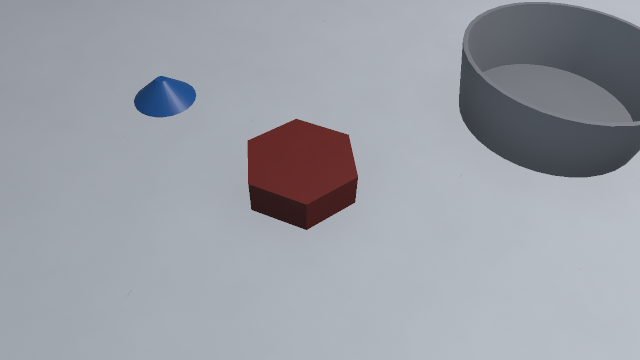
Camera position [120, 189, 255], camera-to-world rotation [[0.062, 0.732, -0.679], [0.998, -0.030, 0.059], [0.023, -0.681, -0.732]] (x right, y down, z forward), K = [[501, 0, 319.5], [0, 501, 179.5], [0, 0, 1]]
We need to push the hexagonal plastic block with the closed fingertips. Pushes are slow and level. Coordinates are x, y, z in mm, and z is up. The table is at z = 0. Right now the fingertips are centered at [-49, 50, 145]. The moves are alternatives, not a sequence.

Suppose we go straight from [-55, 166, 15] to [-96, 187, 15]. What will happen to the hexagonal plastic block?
It slides along with almost no turn.

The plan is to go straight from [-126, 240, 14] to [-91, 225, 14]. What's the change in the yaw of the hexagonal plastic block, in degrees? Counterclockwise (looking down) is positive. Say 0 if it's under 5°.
-19

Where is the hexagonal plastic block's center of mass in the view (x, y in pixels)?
[301, 171]

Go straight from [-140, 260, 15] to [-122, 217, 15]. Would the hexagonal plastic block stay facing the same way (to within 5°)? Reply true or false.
true

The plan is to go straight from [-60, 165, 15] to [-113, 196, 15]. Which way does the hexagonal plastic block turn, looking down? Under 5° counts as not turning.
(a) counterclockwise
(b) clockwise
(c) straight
c
